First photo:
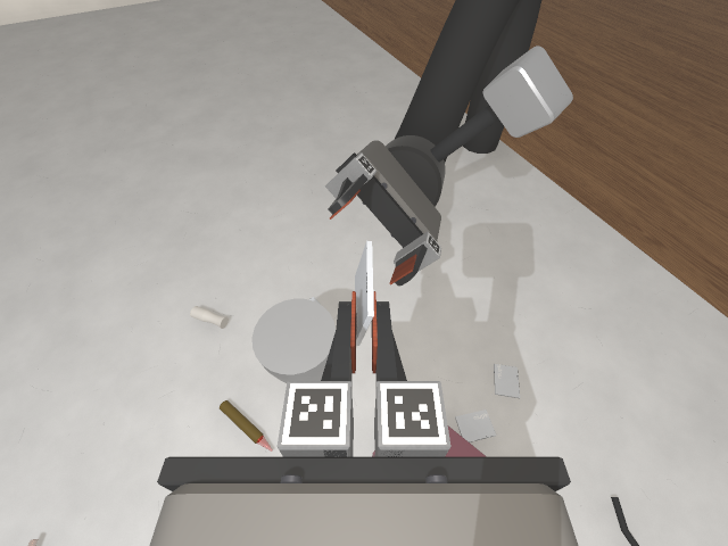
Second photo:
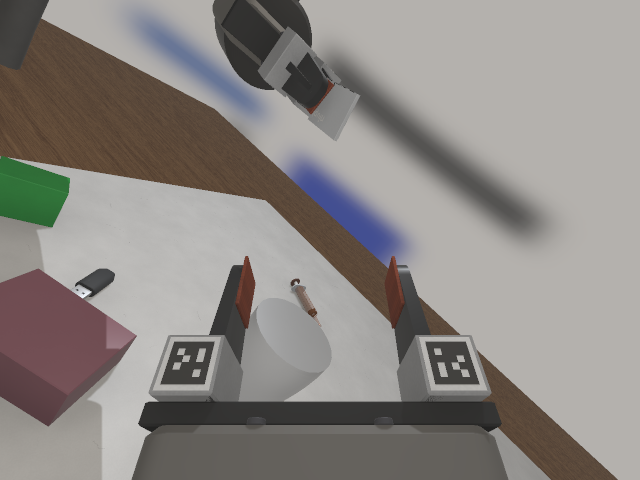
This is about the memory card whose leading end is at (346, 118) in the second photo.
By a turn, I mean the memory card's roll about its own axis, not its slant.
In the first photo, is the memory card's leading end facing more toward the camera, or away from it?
away
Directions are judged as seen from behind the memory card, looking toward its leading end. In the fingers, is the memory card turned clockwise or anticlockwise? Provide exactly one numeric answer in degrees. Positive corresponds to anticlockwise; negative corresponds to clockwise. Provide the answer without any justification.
-12
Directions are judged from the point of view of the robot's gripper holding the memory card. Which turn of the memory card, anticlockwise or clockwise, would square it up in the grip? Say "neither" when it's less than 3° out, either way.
anticlockwise
